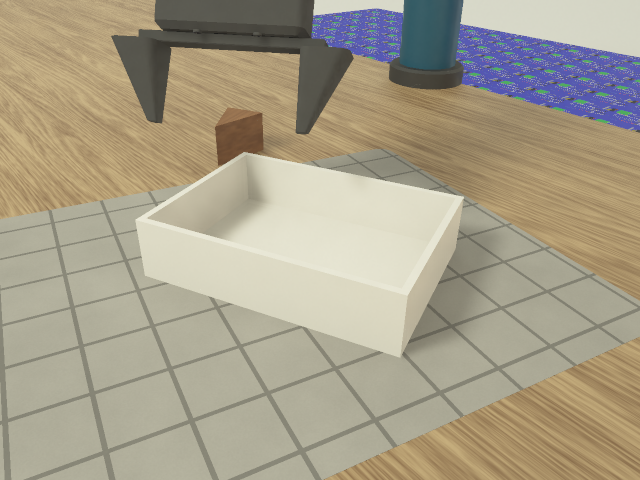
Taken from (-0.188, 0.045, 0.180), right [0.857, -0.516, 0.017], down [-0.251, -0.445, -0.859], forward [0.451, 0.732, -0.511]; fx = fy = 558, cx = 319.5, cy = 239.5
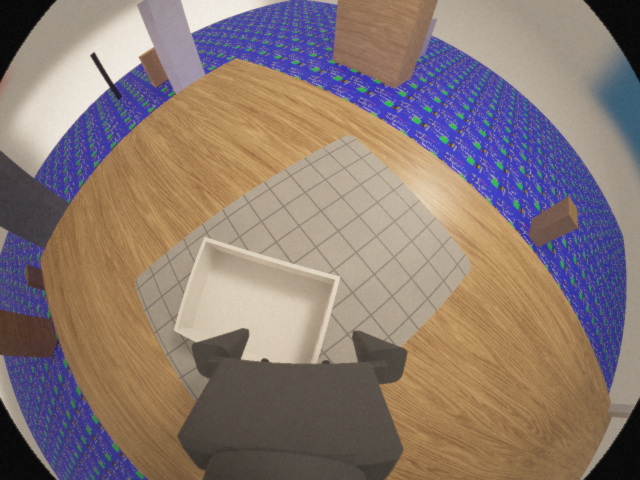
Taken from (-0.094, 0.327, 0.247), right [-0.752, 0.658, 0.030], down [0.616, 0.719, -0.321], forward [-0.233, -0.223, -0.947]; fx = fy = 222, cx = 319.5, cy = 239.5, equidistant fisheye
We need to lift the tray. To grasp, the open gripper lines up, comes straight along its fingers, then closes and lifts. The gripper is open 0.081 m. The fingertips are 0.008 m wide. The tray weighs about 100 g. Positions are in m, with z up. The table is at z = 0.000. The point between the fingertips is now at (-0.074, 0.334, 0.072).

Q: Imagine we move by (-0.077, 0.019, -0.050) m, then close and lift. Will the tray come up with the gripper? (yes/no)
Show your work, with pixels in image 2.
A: Open fingertips: (332, 294) and (406, 291)
Their height above the table: 0.021 m
Way in: a finger hits the tray at (332, 303).
Answer: no

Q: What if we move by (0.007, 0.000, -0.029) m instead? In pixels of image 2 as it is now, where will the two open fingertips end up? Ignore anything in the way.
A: (252, 334) and (340, 337)

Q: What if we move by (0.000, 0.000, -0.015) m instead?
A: (254, 331) and (349, 333)

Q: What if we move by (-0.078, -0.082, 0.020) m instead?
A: (259, 191) and (357, 192)

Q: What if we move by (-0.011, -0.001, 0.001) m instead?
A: (258, 323) and (362, 324)
